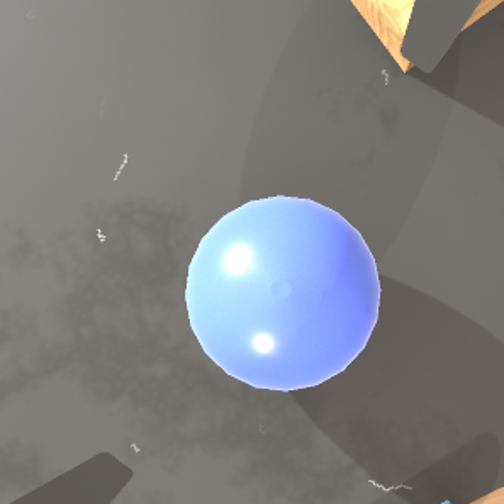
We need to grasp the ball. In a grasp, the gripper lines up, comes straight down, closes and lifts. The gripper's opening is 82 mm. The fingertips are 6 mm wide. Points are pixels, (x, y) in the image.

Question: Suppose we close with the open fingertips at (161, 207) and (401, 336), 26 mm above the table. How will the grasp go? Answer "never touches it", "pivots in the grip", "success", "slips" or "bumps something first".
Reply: success
